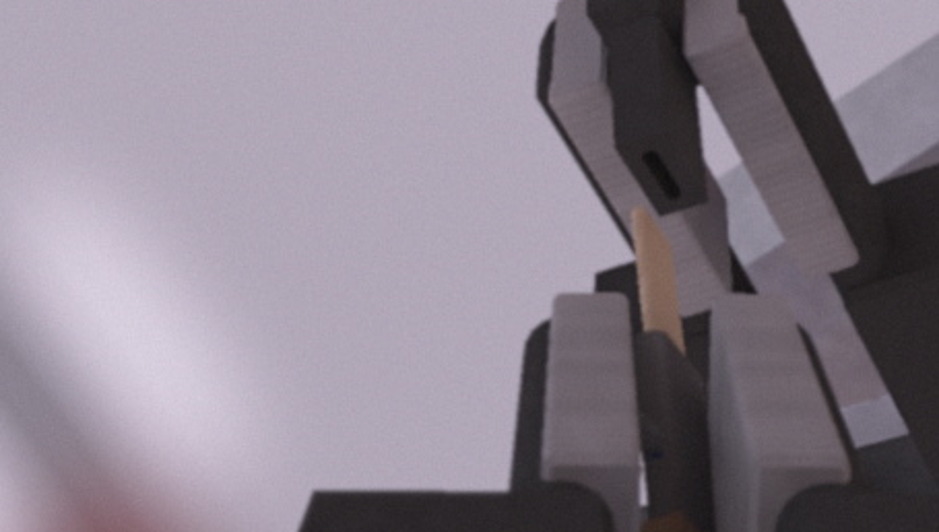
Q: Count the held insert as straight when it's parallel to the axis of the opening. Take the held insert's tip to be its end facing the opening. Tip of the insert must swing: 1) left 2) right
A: 2
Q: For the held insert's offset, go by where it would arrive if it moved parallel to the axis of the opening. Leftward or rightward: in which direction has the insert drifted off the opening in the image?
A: Leftward
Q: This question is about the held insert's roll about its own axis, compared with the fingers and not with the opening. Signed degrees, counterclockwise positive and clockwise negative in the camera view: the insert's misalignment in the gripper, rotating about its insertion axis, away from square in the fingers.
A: 25.8°
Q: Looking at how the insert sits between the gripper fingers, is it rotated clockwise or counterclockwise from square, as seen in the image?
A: Counterclockwise
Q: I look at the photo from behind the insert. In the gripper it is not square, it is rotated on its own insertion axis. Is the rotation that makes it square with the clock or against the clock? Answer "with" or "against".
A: with
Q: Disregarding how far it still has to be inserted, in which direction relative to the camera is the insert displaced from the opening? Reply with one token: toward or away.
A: toward
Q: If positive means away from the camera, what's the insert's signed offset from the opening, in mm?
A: -0.7 mm
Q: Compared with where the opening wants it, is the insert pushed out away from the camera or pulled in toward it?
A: Pulled in
